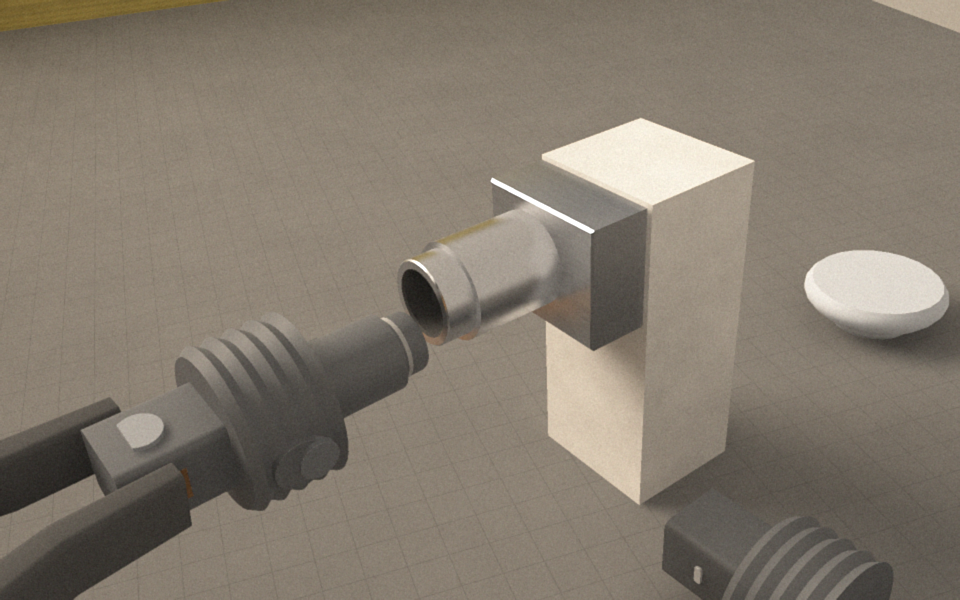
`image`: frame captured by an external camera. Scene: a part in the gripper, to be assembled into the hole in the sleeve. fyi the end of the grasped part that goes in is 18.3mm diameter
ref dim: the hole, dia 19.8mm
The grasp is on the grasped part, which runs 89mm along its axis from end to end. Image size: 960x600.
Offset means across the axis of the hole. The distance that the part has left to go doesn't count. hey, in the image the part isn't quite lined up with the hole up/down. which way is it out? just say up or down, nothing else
down

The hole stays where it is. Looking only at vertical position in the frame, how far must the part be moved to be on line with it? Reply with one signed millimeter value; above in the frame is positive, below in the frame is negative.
+8 mm

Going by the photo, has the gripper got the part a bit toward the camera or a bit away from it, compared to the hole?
A bit away from the camera, 2 mm.
